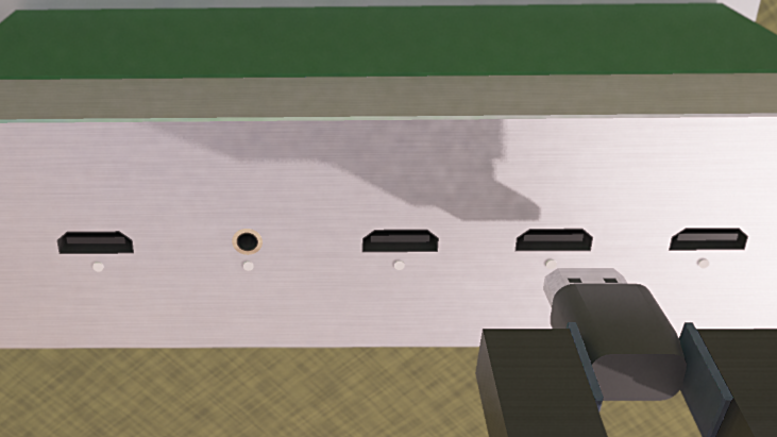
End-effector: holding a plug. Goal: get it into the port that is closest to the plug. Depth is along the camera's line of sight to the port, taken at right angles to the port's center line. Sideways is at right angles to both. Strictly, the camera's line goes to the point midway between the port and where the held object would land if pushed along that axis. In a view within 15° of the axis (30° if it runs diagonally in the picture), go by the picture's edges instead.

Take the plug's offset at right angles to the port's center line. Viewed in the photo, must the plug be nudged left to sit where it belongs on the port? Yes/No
Yes
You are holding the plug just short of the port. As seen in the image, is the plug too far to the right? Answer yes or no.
Yes
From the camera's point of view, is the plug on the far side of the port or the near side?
The far side
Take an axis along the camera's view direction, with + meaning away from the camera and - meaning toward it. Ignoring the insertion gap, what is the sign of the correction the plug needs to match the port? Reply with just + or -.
-
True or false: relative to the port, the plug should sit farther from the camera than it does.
False
